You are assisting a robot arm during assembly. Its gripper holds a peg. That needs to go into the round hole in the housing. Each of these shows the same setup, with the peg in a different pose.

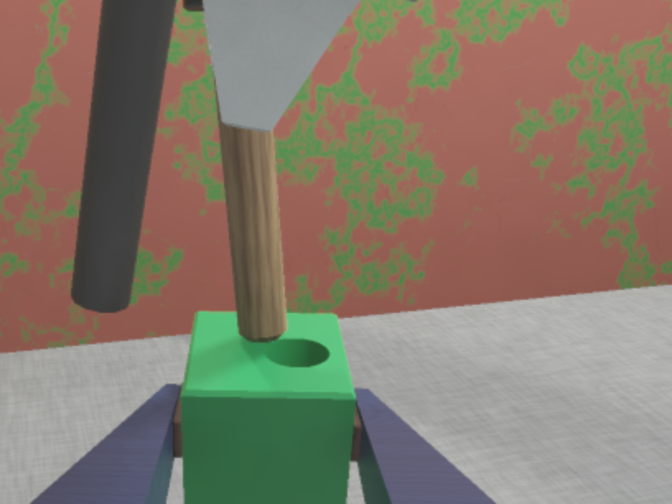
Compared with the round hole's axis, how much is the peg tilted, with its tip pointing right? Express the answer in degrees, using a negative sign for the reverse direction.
6
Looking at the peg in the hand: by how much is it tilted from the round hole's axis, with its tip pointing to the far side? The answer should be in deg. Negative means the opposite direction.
-7
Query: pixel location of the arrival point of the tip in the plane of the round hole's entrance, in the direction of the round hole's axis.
x=263, y=340
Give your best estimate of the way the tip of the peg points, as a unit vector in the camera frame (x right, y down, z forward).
[0.09, 0.94, 0.34]

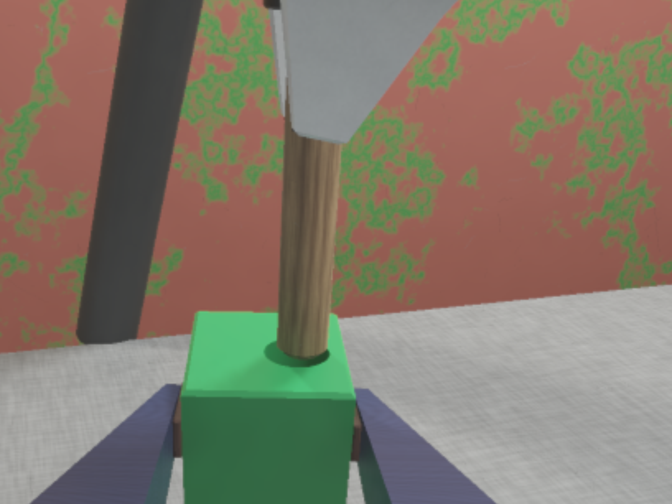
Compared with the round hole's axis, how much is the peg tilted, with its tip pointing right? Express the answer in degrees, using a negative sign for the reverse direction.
0
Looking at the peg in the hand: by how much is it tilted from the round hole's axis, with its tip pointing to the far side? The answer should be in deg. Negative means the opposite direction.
0
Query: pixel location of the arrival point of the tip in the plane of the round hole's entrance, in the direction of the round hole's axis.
x=301, y=352
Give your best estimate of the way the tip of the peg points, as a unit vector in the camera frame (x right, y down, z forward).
[-0.02, 0.89, 0.46]

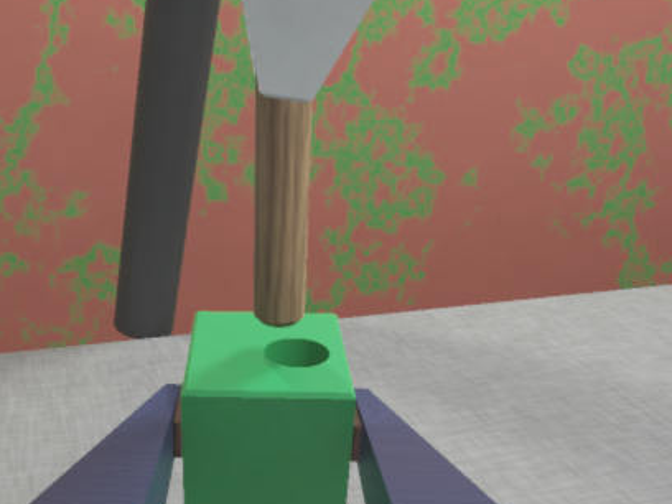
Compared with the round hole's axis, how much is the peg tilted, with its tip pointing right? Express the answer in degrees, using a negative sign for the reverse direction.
1
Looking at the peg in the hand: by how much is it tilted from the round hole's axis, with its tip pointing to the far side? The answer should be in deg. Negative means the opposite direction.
-4
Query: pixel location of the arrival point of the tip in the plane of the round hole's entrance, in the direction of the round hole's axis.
x=277, y=347
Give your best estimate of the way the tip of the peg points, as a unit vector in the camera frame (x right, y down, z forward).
[-0.01, 0.92, 0.39]

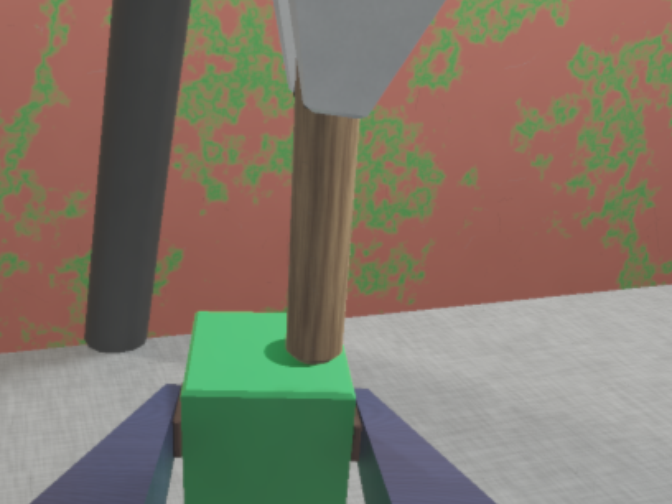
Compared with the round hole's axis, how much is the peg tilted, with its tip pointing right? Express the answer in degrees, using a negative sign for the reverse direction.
0
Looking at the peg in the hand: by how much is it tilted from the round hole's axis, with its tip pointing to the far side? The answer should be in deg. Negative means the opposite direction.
0
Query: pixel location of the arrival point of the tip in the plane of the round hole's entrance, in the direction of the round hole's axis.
x=311, y=386
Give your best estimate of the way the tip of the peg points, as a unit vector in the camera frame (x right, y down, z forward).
[-0.01, 0.89, 0.46]

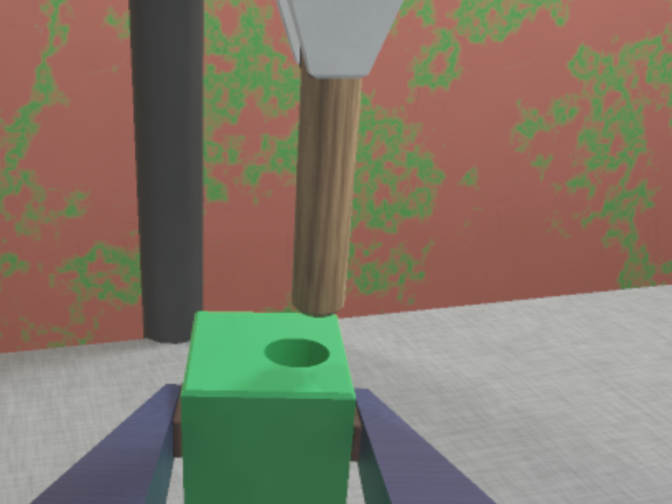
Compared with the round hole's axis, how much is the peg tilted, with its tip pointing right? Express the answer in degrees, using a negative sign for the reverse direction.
0
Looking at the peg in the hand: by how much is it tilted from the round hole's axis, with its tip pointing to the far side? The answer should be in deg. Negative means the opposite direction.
0
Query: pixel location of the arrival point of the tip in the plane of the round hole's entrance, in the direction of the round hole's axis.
x=314, y=356
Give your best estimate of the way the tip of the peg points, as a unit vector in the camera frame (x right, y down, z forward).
[-0.01, 0.89, 0.46]

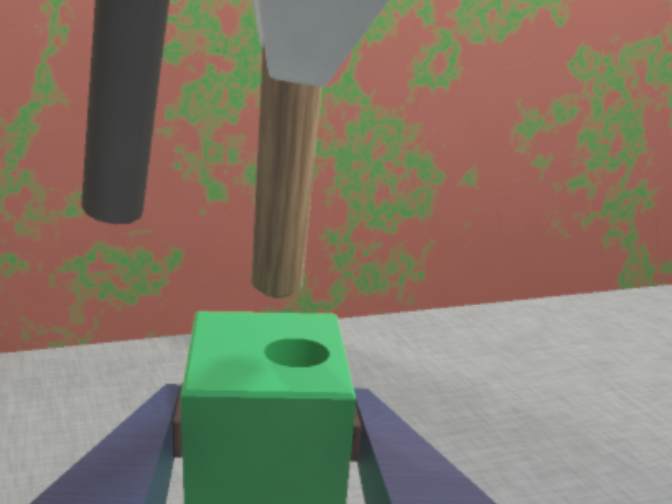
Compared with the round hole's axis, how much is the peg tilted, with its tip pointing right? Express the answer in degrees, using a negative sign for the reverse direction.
-2
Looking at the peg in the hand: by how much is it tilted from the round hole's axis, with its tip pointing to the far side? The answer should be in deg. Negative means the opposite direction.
11
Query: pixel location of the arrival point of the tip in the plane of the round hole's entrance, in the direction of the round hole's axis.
x=274, y=342
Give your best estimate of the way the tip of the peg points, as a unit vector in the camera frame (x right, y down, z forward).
[-0.04, 0.78, 0.62]
